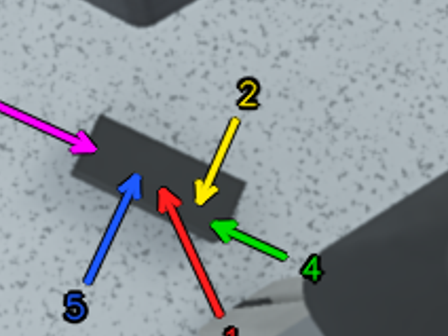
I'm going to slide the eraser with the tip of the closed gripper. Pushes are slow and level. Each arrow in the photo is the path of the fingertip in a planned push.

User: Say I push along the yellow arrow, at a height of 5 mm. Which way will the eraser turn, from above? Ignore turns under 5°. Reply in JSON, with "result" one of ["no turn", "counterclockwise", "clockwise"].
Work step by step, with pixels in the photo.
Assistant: The push goes from [235, 120] to [199, 201].
In the photo, it goes mostly down.
The center of mass is at [156, 178].
The push's line passes right of the center of mass.
Pushing down, right of the center of mass, turns it clockwise.
Answer: {"result": "clockwise"}
